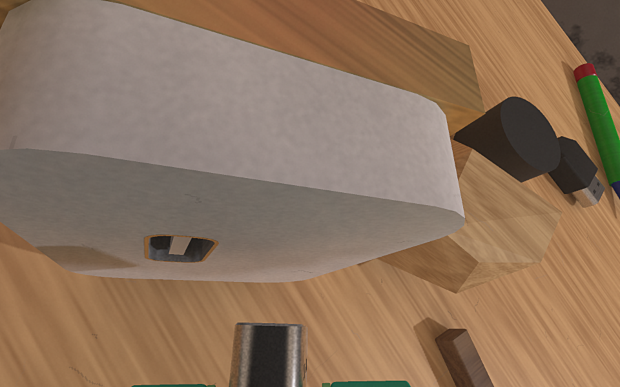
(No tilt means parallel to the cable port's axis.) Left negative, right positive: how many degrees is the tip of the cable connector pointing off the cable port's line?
3°

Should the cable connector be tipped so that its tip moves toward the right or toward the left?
Its tip should move toward the left.

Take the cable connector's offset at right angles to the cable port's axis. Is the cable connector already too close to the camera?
Yes

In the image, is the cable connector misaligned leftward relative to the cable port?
No

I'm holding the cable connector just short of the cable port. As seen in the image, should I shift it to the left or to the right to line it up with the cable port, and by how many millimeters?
To the left, 13.5 mm

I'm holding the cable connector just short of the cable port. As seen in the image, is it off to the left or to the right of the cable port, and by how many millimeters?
To the right, 13.5 mm
